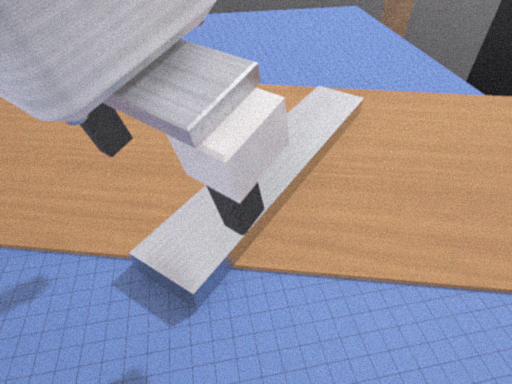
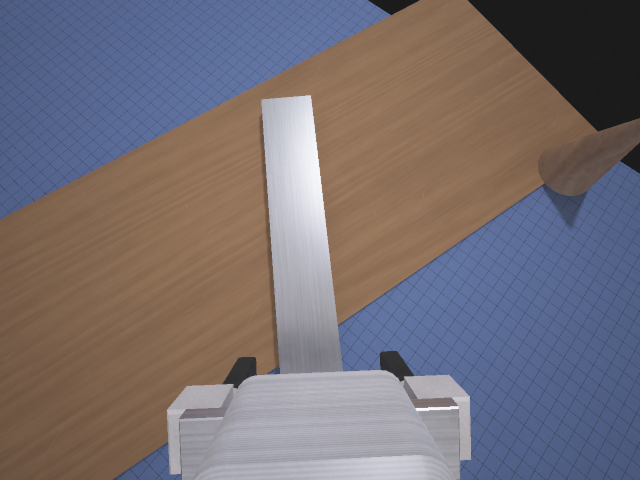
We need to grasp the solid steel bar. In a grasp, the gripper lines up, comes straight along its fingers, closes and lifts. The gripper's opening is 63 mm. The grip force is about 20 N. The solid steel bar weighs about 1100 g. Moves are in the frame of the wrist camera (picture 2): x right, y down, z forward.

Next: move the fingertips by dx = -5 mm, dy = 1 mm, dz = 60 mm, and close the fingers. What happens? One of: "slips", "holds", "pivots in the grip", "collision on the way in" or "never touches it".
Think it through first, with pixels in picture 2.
Open fingertips: (268, 332) and (355, 329)
Their height above the table: 8 mm
Way in: clear.
The fingers overlap it by 8 mm from their tips.
Width at the pads: 43 mm
Once gripped, the pads press on it about 5° from head-on.
Weight: about 1100 g
Center of mass: (298, 223)
That's more twist than the pads can resist.
Answer: pivots in the grip
